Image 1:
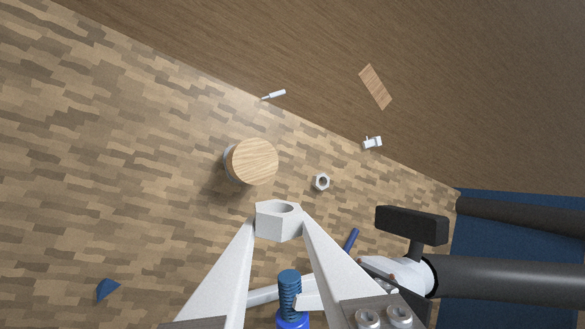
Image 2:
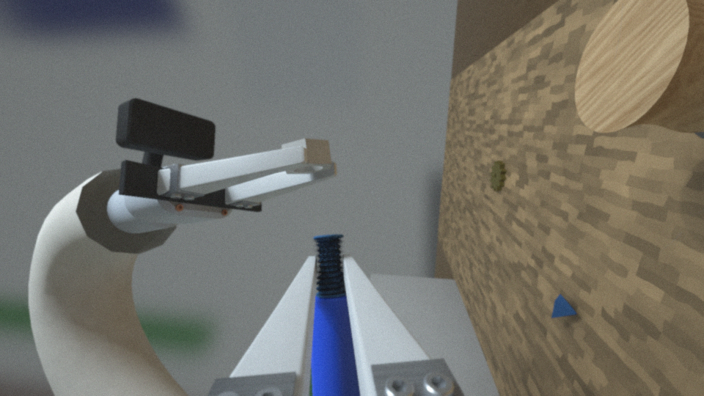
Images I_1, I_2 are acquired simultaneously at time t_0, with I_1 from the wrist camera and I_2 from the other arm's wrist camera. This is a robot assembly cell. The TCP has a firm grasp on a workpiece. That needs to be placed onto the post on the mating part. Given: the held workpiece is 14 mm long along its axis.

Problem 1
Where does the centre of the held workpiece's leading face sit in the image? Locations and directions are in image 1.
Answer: (277, 230)

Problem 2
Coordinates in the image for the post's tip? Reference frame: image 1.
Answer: (289, 275)

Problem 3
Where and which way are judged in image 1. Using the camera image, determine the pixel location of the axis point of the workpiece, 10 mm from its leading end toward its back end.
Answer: (278, 213)

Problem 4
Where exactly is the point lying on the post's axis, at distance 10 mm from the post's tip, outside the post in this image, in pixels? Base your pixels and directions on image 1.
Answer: (288, 261)

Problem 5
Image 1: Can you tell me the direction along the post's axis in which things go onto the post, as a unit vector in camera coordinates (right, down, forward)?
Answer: [0.06, 0.98, 0.17]

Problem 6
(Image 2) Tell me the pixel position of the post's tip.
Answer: (328, 235)

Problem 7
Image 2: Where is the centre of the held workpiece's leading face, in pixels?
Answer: (308, 169)

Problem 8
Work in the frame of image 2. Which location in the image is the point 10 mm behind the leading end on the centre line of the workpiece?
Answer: (306, 152)

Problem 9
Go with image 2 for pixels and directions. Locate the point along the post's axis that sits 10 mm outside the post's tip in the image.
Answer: (327, 216)

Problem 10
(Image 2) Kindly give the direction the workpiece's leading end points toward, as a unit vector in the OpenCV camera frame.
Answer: [0.14, 0.99, -0.07]

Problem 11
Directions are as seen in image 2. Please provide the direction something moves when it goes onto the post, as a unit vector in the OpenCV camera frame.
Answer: [0.08, 0.98, -0.20]

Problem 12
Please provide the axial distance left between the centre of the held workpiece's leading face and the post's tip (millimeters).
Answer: 39.2 mm

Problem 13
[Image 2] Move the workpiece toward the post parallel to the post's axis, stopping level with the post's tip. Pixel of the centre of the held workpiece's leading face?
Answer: (311, 238)

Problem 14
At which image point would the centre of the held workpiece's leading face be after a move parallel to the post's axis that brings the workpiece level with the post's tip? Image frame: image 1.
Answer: (282, 291)

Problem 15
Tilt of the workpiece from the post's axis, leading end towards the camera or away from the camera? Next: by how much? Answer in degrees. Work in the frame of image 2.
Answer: away, 7°

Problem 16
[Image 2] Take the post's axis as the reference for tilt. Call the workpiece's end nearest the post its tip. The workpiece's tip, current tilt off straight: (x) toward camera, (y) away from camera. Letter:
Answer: y

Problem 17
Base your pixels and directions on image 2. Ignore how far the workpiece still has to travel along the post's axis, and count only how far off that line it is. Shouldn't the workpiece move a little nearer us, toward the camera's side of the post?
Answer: Yes

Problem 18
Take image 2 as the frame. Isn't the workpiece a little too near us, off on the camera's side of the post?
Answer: No

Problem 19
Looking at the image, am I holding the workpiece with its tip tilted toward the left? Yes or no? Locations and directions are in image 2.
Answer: No
